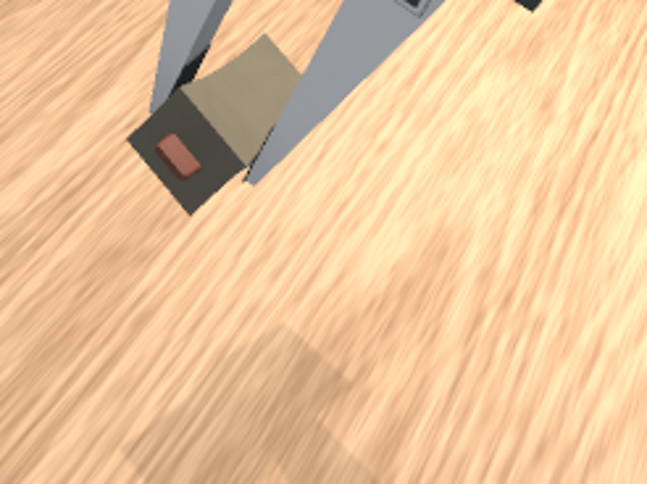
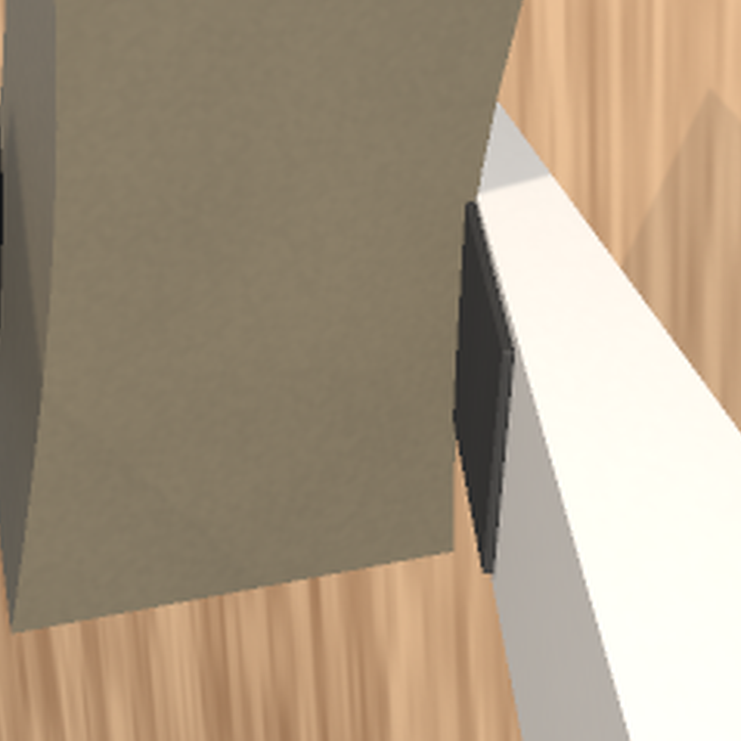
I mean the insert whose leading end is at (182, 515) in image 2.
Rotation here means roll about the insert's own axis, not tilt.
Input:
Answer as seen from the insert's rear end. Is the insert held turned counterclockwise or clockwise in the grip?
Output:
Counterclockwise
